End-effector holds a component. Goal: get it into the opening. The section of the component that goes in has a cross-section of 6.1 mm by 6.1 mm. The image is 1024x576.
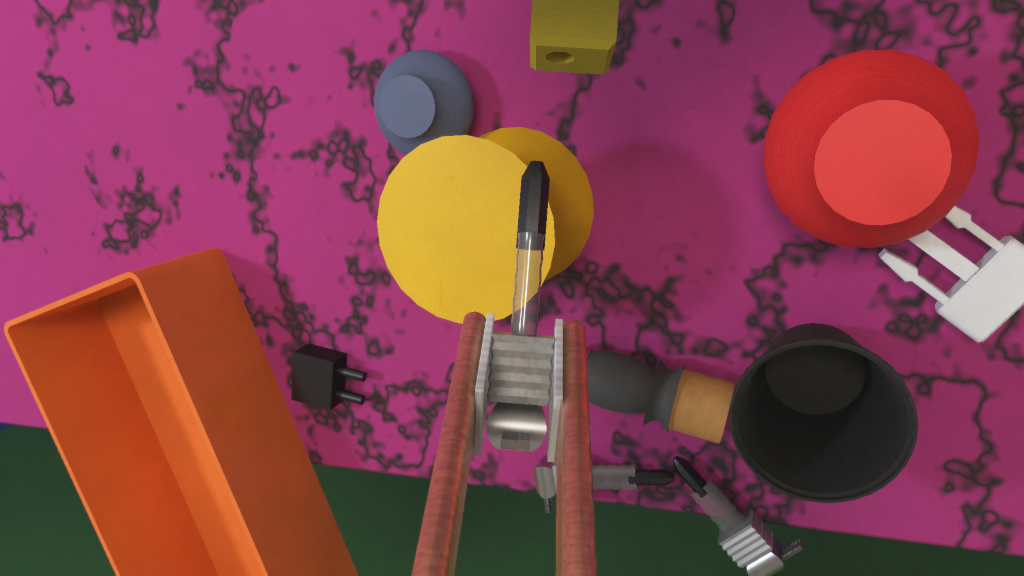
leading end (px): (536, 162)
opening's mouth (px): (560, 57)
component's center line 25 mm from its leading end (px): (527, 278)
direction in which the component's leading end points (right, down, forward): [0.08, -1.00, 0.03]
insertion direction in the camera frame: [0.08, -0.99, 0.10]
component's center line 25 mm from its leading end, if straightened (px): (528, 277)
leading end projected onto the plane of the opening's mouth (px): (545, 52)
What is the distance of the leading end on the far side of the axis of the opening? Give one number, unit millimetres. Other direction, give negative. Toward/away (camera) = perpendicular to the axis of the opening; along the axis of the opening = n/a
-2.4
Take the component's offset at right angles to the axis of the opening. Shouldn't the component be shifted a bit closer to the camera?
No
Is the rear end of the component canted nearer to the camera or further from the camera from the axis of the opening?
further
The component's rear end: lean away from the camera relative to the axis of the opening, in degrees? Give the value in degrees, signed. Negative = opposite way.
4
